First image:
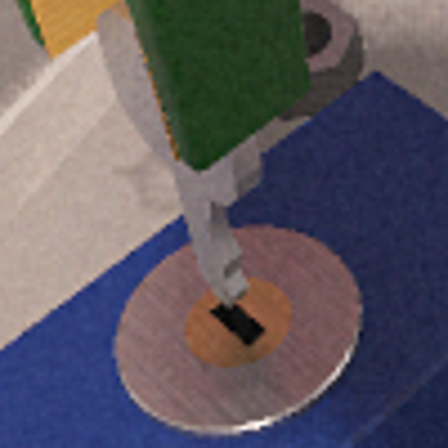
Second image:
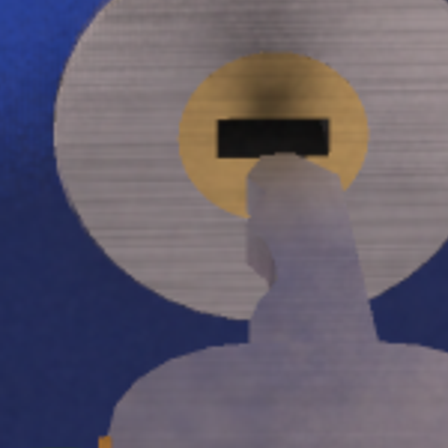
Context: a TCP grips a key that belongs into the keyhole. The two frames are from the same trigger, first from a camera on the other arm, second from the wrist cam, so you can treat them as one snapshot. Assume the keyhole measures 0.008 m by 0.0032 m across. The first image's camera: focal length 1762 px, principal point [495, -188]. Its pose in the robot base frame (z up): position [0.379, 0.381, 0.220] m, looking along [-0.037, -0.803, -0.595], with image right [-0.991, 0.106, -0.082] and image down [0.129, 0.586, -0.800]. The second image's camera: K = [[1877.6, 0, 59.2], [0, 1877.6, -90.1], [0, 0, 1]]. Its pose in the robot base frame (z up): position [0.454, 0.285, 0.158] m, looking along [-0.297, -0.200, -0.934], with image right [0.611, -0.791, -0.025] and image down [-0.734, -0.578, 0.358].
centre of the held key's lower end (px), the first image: [232, 296]
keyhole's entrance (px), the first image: [238, 321]
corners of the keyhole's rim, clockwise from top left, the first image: [208, 312], [228, 296], [267, 331], [248, 347]
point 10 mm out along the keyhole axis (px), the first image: [224, 270]
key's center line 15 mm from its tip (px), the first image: [210, 217]
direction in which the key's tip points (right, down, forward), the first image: [0.08, 0.80, 0.60]
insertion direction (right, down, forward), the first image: [0.08, 0.80, 0.59]
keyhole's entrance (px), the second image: [273, 137]
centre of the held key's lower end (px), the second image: [278, 172]
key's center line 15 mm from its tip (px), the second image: [299, 290]
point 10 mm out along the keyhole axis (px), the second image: [285, 208]
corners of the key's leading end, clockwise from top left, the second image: [262, 154], [295, 154], [294, 189], [262, 189]
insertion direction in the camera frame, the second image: [0.02, -0.36, 0.93]
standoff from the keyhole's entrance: 5 mm
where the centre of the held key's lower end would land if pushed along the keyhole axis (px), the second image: [272, 138]
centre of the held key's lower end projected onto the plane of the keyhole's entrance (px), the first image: [238, 321]
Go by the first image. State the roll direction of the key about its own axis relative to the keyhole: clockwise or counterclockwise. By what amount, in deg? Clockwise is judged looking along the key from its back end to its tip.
0°
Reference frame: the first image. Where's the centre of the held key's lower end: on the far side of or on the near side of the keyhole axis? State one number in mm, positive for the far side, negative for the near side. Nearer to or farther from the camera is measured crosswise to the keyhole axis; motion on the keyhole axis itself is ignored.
0
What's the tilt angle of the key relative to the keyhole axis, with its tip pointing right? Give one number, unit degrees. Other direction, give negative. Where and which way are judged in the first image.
0
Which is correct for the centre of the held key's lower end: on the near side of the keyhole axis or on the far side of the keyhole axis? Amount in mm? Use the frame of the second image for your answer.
0 mm
